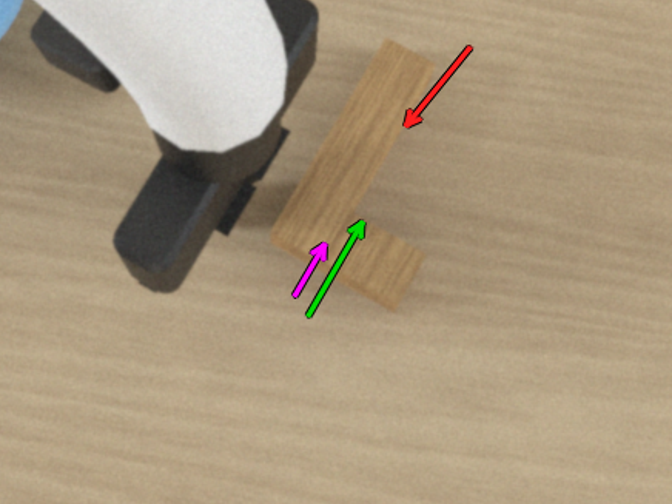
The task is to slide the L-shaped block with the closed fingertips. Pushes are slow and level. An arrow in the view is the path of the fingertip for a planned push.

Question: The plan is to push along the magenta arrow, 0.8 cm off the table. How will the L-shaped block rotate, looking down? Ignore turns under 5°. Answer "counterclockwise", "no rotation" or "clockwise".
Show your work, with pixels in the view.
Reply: The push goes from [295, 295] to [324, 245].
In the view, it goes mostly up.
The center of mass is at [358, 182].
The push's line passes through the center of mass.
Pushing up, through the center of mass, slides it with almost no turn.
Answer: no rotation
